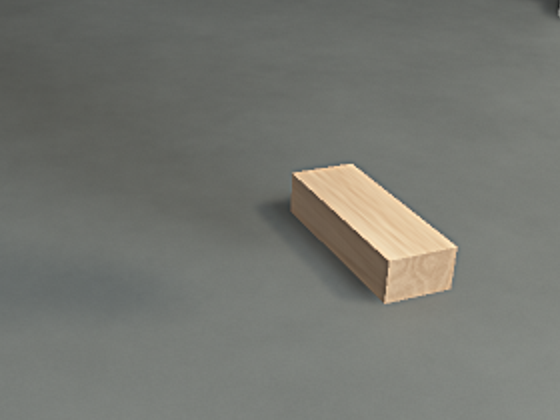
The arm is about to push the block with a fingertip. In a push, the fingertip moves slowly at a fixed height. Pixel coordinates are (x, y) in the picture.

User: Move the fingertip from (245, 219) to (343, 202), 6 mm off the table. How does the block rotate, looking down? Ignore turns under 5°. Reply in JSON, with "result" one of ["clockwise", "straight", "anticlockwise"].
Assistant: {"result": "clockwise"}
